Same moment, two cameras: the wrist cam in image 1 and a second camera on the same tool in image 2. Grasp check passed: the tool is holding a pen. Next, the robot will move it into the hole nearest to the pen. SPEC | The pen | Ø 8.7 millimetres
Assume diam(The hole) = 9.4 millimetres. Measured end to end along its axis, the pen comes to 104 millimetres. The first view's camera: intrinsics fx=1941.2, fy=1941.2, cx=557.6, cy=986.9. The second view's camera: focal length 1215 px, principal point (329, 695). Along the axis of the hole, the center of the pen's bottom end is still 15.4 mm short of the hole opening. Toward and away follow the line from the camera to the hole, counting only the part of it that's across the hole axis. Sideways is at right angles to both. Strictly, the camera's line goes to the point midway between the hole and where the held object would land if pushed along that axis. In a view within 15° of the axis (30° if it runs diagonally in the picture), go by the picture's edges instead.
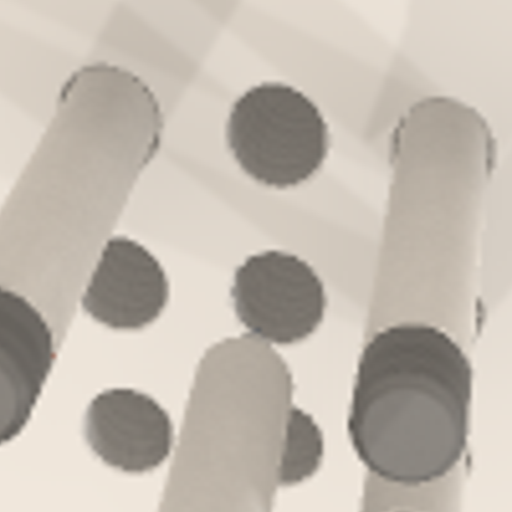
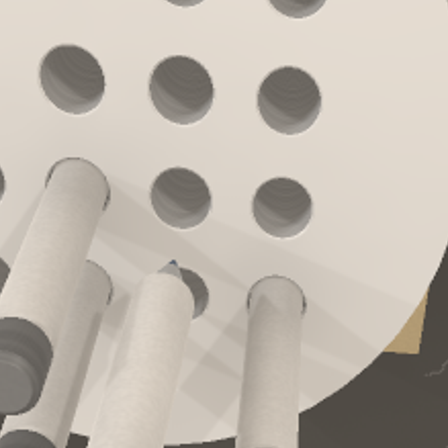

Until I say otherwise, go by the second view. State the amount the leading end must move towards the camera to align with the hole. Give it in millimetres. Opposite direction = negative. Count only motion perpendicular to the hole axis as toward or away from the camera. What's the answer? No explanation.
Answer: 3

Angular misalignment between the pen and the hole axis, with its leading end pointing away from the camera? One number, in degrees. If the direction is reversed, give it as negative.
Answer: -2

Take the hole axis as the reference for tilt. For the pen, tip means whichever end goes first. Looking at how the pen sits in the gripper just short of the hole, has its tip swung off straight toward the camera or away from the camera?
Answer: Its tip has swung 2° toward the camera.

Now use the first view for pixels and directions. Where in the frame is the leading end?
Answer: (256, 332)

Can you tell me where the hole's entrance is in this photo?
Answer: (277, 299)

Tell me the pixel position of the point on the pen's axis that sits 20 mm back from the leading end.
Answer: (235, 422)

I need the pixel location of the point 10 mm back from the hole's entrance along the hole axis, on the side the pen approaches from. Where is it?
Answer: (266, 340)

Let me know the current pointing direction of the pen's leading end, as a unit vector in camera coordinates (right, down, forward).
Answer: [-0.03, -0.65, 0.76]

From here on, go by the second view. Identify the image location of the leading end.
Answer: (173, 262)

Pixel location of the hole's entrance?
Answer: (180, 200)

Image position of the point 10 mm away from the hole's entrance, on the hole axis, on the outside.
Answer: (174, 226)

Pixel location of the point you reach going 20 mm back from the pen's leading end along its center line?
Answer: (156, 329)

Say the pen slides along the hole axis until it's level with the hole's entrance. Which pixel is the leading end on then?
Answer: (182, 220)

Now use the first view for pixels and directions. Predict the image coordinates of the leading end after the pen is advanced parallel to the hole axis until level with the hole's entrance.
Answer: (273, 268)

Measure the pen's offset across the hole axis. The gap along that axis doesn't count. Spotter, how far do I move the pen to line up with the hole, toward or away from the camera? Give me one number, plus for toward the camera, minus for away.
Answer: -3 mm

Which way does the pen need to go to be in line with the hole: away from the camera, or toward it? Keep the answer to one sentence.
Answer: It needs to go away from the camera.
